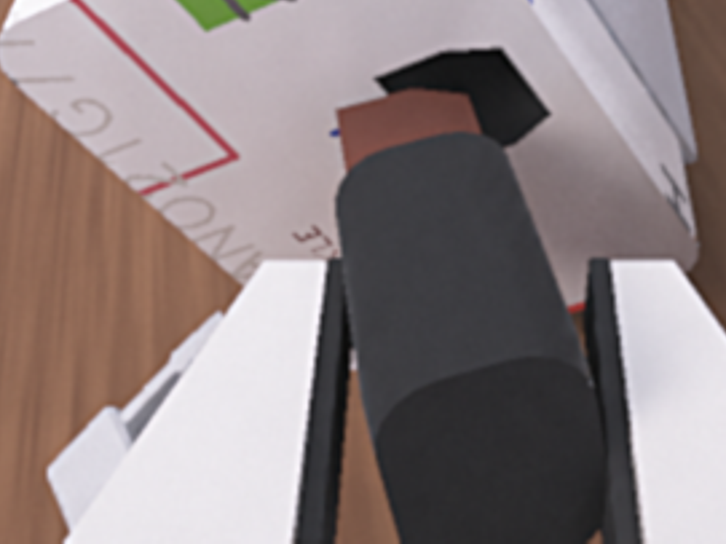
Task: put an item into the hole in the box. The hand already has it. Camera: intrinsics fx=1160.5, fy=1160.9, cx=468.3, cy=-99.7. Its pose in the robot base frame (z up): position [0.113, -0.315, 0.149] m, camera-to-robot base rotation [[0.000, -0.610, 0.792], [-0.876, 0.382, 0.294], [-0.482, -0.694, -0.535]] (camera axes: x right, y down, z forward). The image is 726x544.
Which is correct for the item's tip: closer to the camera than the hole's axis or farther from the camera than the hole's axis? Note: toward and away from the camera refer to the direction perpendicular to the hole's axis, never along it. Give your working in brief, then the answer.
Leading end at [414, 154], hole at [469, 103]
Gap along the axis ≈ 3.2 mm
Pushed straight in, it lands at [415, 133]
Its miss has a component of 31.0 px farther from the camera
Scale that way ≈ 5.76 px/mm
Offset = 31.0 / 5.76 = 5.4 mm
Answer: Farther
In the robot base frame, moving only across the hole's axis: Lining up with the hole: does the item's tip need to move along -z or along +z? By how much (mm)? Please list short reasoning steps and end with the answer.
Move right ≈ 6.3 mm, along [0.00, -0.86, -0.51]
Move farther from the camera ≈ -5.4 mm, along [0.00, 0.51, -0.86]
z: 6.3 × -0.51 + -5.4 × -0.86 = 1.4 mm
Answer: +z, 1.4 mm
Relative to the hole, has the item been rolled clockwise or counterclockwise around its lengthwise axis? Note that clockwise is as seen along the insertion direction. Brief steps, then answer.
Across its leading end, its midline runs from [351, 170] to [476, 137]
Matched to the hole, that would run from [360, 187] to [468, 120]
So it's rolled about 20° clockwise
Answer: Clockwise
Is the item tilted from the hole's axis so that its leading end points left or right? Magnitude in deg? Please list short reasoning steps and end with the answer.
Leading end at [414, 154]
30 mm back along its center line: [461, 337]
If it were straight, that would be at [402, 398]
The difference has a component of 58.0 px right
At about 10.54 px/mm, that's 58.0 / 10.54 = 5.5 mm
Its tail end leans asin(5.5 / 30) = 11° that way, so its leading end points left
Answer: Left, 11°
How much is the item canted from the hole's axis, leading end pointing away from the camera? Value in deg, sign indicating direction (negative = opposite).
16
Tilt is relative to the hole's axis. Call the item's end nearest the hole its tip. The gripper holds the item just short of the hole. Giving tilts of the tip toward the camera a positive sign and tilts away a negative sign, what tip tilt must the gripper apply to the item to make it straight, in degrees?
+16°
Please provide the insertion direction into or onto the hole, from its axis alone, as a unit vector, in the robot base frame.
[1.00, 0.00, 0.00]
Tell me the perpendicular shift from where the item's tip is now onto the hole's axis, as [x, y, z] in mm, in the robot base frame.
[0.0, -8.1, 1.4]
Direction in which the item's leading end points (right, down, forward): [-0.19, -0.37, 0.91]
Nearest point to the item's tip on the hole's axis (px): [469, 124]
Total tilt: 19°
